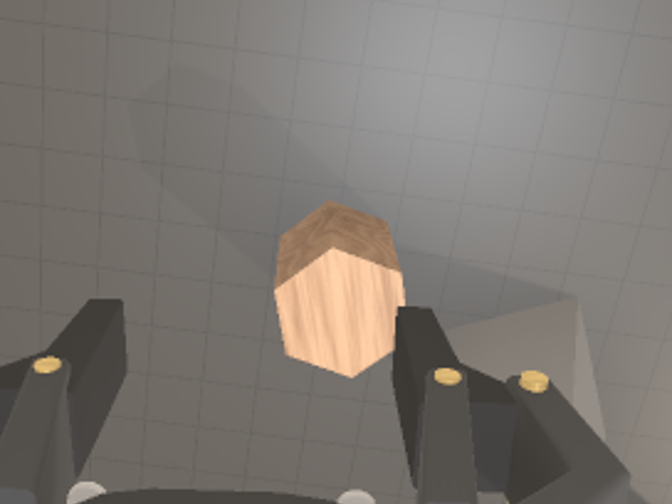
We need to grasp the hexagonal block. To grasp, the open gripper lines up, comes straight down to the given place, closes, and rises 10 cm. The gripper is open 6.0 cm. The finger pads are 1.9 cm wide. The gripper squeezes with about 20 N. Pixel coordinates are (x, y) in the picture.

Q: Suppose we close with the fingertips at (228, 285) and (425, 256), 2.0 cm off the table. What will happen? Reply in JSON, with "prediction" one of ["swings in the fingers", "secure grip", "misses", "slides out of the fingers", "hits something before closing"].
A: {"prediction": "secure grip"}
